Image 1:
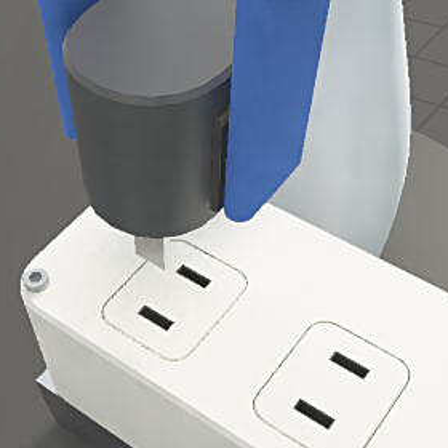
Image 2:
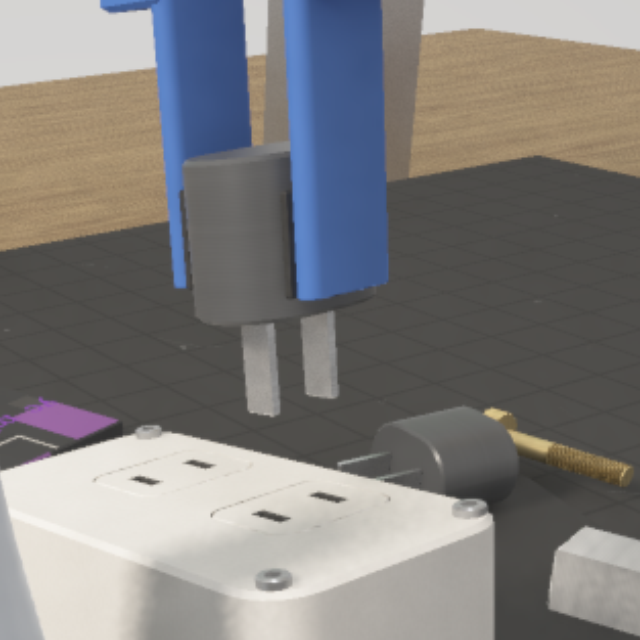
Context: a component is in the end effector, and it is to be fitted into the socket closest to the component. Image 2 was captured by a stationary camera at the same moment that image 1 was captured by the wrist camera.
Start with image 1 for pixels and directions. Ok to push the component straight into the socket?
Yes. It's lined up and straight, so push it straight in.
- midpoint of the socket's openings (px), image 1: [175, 296]
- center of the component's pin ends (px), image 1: [174, 238]
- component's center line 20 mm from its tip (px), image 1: [173, 148]
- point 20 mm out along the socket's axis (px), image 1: [172, 227]
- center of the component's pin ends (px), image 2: [293, 405]
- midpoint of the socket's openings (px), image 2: [300, 506]
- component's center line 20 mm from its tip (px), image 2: [284, 280]
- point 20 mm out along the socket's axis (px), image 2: [293, 389]
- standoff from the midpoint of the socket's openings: 17.4 mm
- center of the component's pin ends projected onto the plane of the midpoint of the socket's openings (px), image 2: [299, 506]
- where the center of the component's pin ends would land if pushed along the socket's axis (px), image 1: [175, 297]
